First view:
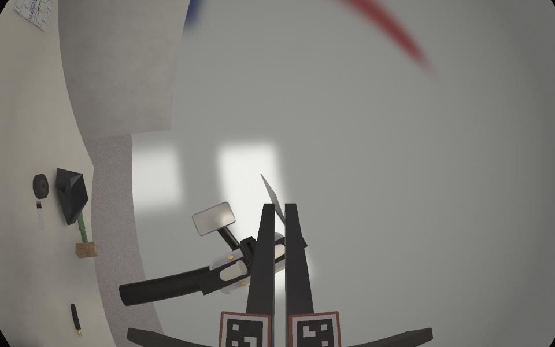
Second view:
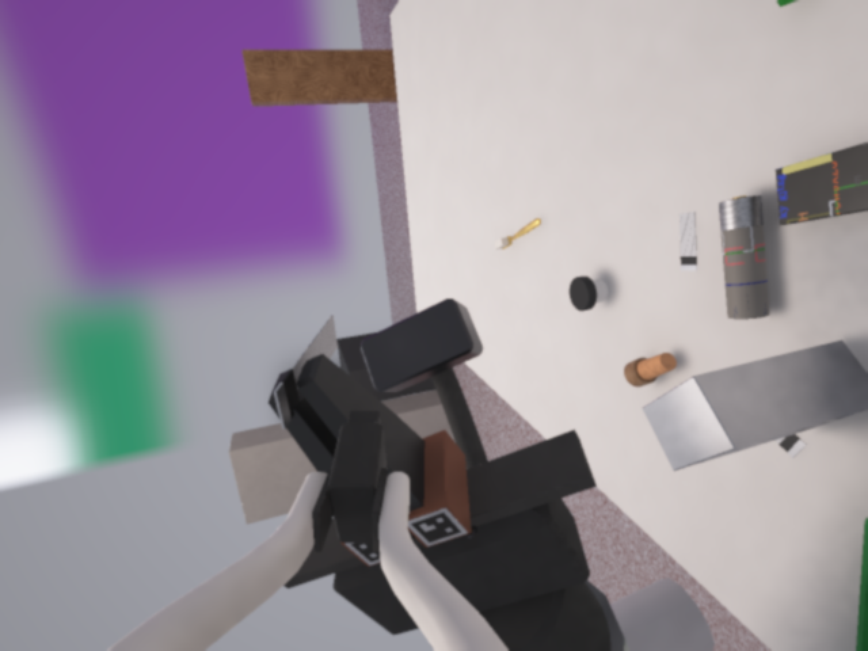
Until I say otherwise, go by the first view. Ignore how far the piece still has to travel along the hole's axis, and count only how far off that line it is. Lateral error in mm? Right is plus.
18.8 mm

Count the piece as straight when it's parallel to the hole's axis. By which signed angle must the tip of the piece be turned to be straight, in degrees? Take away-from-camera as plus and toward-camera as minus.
-7°

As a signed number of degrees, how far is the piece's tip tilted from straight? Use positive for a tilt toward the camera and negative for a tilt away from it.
-7°

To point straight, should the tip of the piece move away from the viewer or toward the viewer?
toward

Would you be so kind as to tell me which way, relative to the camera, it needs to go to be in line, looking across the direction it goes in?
Toward the camera

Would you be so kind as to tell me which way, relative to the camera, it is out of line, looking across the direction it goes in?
Away from the camera

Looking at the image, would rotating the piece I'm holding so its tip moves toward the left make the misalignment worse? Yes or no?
No

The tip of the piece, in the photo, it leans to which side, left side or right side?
right

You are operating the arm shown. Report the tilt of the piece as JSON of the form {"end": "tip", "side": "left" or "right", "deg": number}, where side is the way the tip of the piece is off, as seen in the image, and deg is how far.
{"end": "tip", "side": "right", "deg": 10}

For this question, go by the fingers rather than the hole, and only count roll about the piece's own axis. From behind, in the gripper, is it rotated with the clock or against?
against

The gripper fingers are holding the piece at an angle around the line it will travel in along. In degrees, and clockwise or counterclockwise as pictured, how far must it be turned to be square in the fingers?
30 degrees, clockwise
